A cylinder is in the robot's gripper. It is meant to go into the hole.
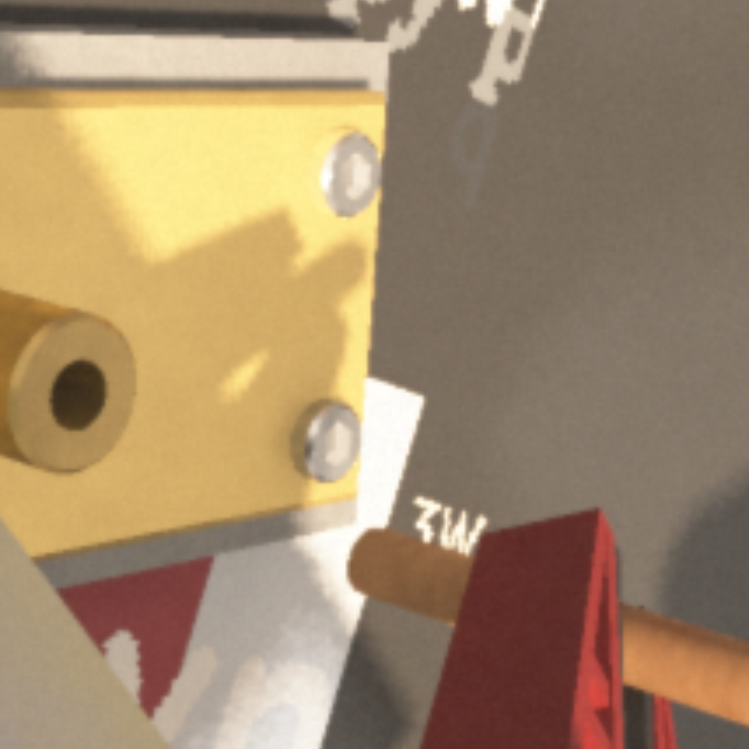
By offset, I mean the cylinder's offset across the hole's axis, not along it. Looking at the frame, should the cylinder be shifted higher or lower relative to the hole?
Higher
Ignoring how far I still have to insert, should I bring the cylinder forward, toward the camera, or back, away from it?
I should bring it forward.
